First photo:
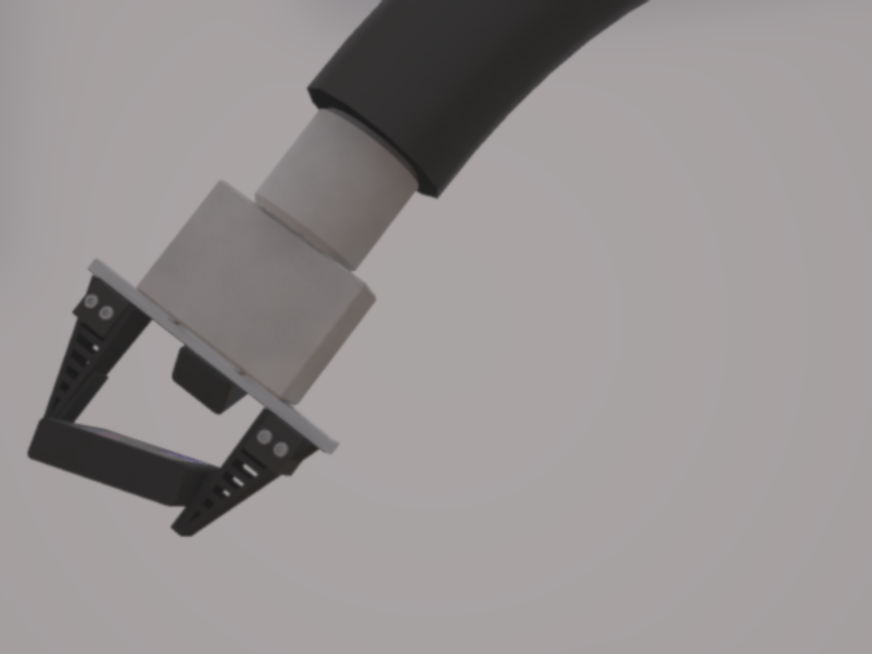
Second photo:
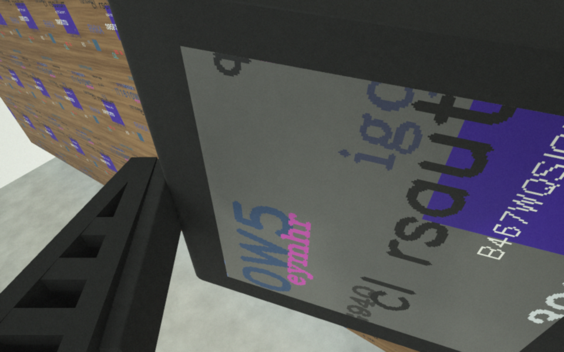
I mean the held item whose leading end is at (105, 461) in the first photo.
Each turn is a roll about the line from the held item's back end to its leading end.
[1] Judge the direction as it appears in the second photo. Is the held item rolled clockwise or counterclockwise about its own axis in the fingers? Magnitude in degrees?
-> Clockwise, 19°
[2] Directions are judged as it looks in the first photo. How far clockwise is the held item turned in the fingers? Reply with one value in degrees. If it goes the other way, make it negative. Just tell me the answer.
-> -19
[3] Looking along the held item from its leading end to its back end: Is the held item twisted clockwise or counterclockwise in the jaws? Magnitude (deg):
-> Counterclockwise, 19°
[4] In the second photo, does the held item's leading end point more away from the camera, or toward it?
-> Away
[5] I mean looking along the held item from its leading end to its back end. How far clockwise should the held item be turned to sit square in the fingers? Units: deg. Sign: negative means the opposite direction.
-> 19
